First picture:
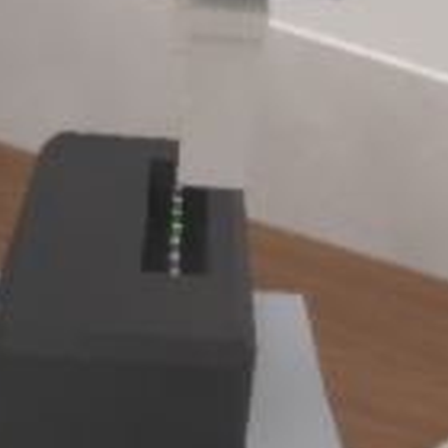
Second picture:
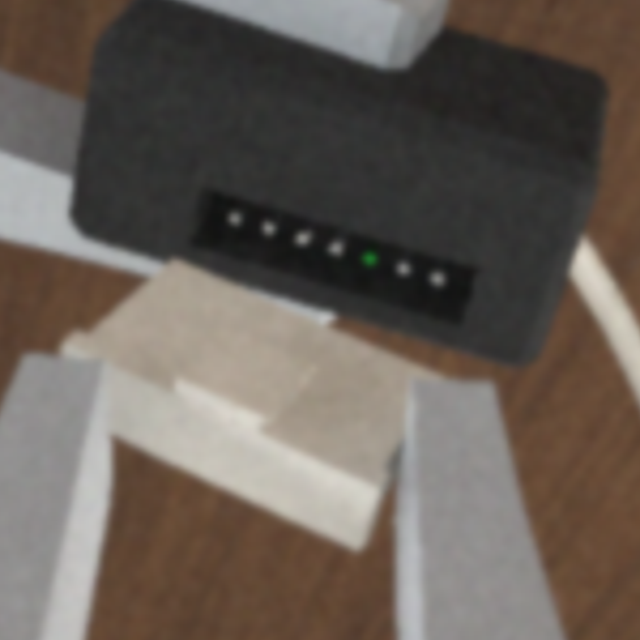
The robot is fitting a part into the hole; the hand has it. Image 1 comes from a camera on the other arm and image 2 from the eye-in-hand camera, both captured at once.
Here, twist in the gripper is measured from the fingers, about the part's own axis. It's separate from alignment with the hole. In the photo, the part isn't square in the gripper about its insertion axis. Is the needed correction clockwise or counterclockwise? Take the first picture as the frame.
Counterclockwise
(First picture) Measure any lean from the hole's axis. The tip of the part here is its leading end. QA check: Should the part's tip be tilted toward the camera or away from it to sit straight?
The tip should be tilted 11° toward the camera.
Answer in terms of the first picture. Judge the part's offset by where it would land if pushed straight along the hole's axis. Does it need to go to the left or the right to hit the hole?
left
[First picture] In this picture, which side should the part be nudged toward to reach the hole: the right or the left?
It should be nudged toward the left.
